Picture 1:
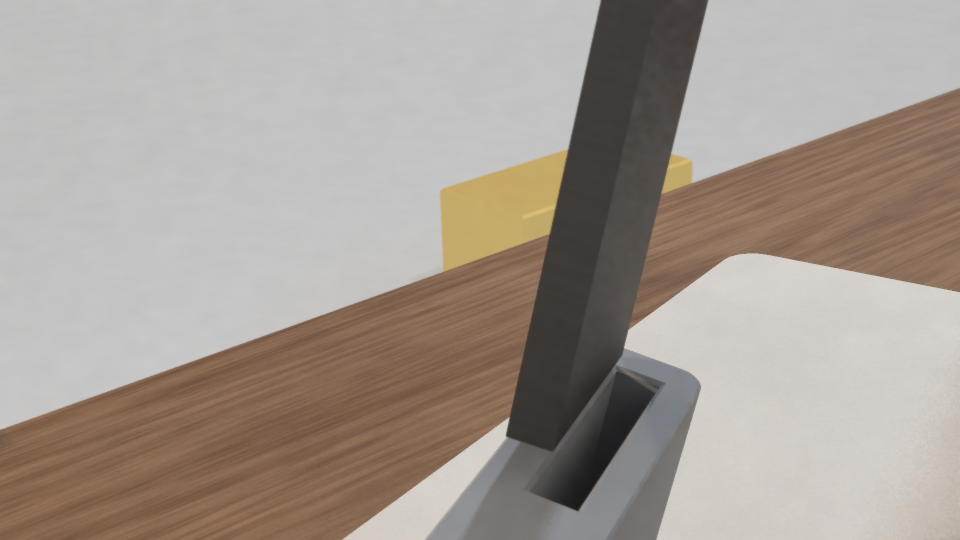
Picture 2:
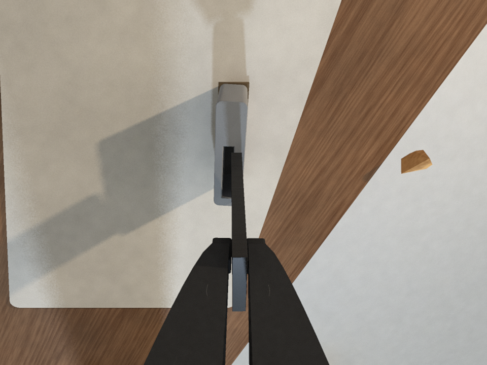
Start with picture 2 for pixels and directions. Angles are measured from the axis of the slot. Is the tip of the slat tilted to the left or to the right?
The tip is tilted to the left.

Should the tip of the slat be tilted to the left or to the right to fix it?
The tip should be tilted to the right.

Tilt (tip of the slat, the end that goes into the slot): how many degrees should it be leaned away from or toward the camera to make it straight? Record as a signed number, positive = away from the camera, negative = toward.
6°

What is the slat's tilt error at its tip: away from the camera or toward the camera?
The tip is off by 6° toward the camera.

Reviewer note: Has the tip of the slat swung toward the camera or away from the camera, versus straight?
The tip has swung 6° toward the camera.

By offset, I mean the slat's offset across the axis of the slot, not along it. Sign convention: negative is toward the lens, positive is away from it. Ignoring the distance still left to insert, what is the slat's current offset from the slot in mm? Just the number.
0.8

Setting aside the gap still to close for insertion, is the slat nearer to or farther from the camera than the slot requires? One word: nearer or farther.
farther

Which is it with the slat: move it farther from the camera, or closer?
Move it closer to the camera, 0.8 mm.

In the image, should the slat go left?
Yes

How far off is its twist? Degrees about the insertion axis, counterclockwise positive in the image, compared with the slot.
+2
